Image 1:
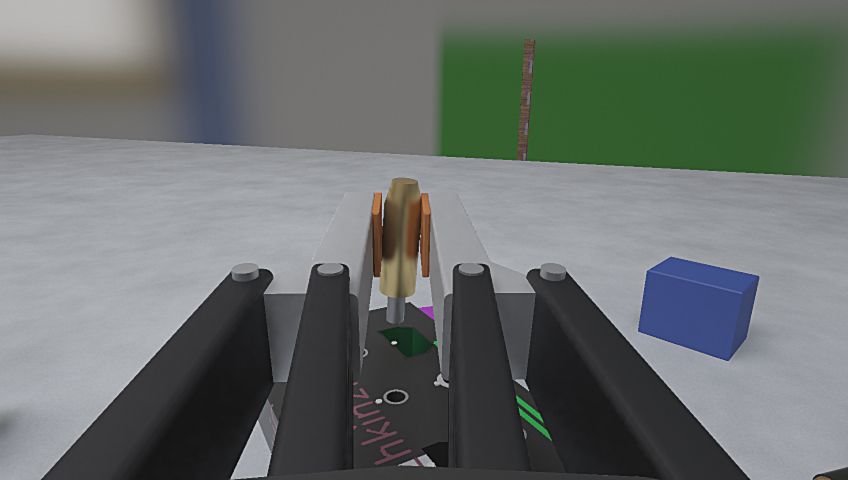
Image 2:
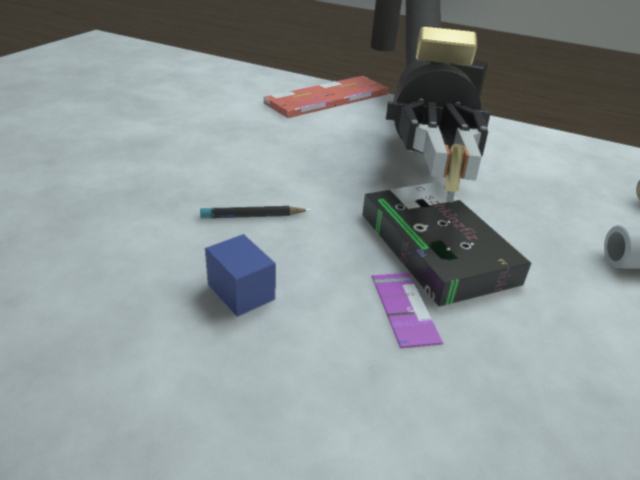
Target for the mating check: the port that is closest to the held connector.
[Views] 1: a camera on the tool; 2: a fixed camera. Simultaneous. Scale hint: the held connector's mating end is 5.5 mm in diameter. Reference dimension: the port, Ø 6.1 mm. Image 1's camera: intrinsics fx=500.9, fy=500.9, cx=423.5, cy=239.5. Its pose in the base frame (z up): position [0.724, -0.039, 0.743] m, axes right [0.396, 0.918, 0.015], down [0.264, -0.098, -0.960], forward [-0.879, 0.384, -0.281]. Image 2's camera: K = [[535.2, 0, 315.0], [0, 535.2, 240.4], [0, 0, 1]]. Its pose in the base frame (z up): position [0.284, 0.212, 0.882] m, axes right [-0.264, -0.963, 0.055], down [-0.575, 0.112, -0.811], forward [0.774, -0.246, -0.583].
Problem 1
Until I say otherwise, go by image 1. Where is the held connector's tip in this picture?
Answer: [394, 321]

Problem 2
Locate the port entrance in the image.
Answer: [395, 396]

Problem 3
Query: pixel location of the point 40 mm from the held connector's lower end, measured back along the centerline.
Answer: [403, 197]

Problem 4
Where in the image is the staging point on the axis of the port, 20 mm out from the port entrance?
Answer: [395, 339]

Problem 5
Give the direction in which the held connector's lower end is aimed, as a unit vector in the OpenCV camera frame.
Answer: [-0.08, 0.93, 0.35]

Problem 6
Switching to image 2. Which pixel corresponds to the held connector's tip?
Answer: [449, 201]

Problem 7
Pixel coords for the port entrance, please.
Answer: [442, 223]

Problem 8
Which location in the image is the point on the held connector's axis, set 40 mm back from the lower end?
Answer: [456, 152]

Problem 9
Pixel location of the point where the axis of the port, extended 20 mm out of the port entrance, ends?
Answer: [447, 201]

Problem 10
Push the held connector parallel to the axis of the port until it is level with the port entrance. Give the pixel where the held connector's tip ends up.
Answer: [443, 226]

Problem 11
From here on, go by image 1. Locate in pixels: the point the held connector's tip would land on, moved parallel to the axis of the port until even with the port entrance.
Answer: [394, 387]

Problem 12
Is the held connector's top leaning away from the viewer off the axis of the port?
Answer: no

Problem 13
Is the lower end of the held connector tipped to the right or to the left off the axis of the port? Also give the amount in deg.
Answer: left, 4°

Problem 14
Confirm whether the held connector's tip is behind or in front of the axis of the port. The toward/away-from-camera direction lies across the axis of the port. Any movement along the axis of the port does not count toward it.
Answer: behind

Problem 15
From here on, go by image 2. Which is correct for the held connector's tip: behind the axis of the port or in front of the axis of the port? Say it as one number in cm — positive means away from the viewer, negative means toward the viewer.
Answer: -0.49

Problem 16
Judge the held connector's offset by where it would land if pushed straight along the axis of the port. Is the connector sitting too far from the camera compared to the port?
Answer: No
